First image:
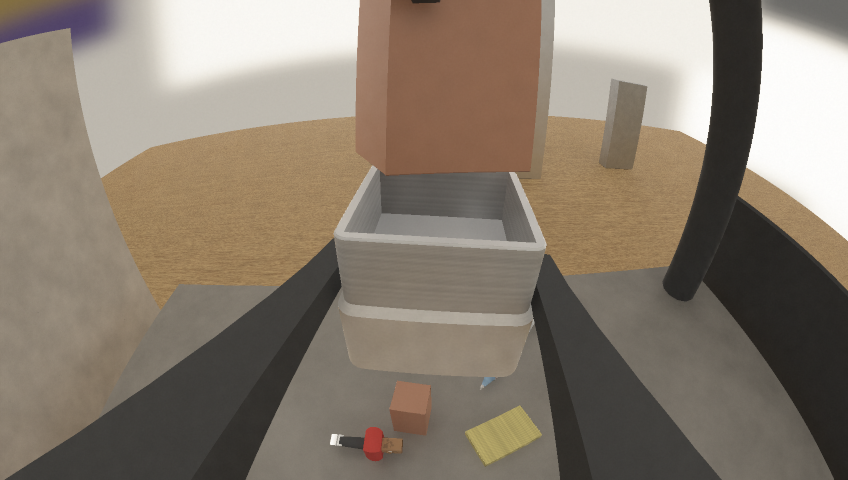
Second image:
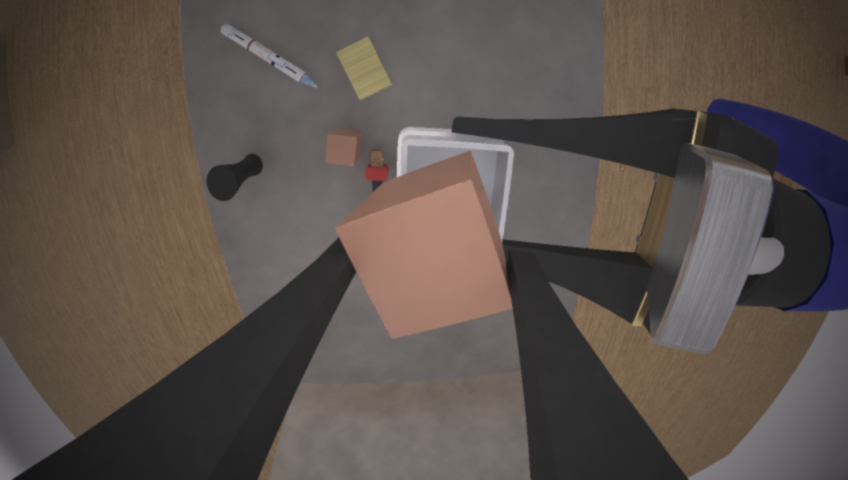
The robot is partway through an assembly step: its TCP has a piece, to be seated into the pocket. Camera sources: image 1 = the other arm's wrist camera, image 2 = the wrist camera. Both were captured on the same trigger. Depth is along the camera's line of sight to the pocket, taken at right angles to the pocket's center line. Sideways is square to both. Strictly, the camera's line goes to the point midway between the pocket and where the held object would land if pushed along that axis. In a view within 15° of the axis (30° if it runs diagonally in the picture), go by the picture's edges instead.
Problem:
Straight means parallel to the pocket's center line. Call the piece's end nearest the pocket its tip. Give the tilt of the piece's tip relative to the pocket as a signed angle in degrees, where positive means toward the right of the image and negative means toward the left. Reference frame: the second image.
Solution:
+9°
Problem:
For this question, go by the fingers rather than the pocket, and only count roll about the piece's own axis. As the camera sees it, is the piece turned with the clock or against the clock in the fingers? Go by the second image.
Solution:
against
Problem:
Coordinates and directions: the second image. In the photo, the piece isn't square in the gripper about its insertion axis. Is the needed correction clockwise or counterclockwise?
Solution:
Clockwise
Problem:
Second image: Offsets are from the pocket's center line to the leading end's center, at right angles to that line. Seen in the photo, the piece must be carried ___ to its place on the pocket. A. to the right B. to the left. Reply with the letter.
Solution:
A
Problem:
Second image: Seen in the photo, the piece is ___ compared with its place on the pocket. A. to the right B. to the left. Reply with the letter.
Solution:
B
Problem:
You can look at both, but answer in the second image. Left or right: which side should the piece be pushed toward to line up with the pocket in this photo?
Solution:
right
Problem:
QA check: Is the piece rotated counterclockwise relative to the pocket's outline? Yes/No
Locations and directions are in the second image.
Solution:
Yes
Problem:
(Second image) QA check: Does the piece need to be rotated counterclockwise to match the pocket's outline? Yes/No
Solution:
No
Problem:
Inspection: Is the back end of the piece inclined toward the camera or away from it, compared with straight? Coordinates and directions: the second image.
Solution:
The back end is inclined 5° toward the camera.
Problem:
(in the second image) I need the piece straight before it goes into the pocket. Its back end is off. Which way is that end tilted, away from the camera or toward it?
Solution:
Toward the camera.
